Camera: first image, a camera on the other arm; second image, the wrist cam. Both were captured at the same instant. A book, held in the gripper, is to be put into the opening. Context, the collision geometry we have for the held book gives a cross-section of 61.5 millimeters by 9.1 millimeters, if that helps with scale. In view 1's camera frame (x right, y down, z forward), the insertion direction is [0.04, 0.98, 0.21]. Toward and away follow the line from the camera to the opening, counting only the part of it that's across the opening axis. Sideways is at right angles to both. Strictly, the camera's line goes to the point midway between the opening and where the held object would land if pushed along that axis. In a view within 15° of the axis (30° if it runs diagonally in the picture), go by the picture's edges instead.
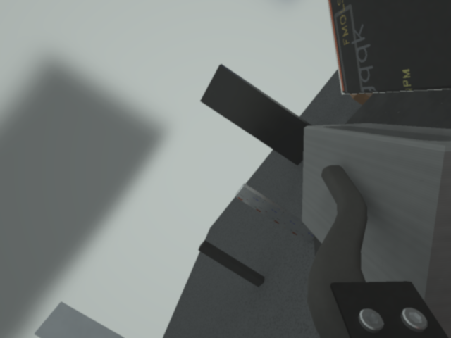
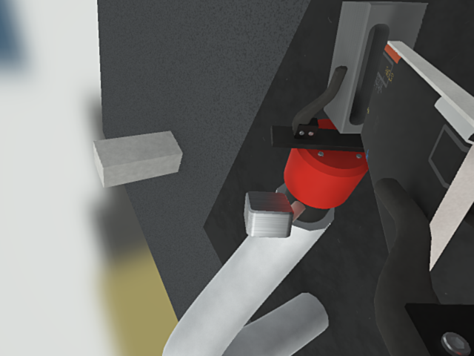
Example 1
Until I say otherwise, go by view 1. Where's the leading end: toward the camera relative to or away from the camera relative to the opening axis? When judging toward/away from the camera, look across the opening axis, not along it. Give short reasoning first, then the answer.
View 1: leading end at (399, 89), opening at (374, 131)
View 2: leading end at (379, 94), opening at (367, 79)
Let g be the gap along the axis, d the offset away from view 1's camera, and s the offset to the right in view 1
s ≈ 6.4 mm
In view 1 it looks 13.5 mm out along the axis: 1.0 g + 0.08 d = 13.5
In view 2 it looks 3.6 mm across the axis (down is positive): -0.99 d + 0.11 s = 3.6
Solving: g = 13.7 mm, d = -2.9 mm
So: Toward

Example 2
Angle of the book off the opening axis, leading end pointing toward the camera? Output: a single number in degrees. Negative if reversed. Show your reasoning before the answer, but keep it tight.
If it were straight, the book would be seen about 92° from end-on
It's seen about 83° from end-on
Its back end leans 92 - 83 = 9° toward the camera, so its leading end points away from the camera
So: -9

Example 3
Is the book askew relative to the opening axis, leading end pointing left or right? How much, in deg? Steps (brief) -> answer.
Leading end at (399, 89)
20 mm back along its center line: (393, 23)
If it were straight, that would be at (406, 22)
The difference has a component of 13.3 px left
At about 3.92 px/mm, that's 13.3 / 3.92 = 3.4 mm
Its back end leans asin(3.4 / 20) = 10° that way, so its leading end points right
So: 10° right

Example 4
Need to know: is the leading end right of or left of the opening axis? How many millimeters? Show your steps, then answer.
Leading end at (399, 89), opening at (374, 131)
Gap along the axis ≈ 13.8 mm
Pushed straight in, it lands at (395, 131)
Its miss has a component of 21.3 px right
Scale that way ≈ 3.34 px/mm
Offset = 21.3 / 3.34 = 6.4 mm
So: 6.4 mm right

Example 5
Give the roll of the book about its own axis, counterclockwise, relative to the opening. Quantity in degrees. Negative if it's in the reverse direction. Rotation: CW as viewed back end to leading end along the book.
0
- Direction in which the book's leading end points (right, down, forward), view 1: [0.27, 0.93, 0.26]
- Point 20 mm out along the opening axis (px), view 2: (380, 87)
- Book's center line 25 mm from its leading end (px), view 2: (386, 108)
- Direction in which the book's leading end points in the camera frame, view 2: [0.25, -0.56, 0.79]
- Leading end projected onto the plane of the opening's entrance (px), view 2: (370, 88)

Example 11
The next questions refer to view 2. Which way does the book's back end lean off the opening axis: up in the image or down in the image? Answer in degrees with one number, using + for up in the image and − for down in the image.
-2

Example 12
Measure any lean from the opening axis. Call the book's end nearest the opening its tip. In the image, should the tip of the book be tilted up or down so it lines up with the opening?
down

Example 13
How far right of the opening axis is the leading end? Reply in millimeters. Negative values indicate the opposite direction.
+3.5
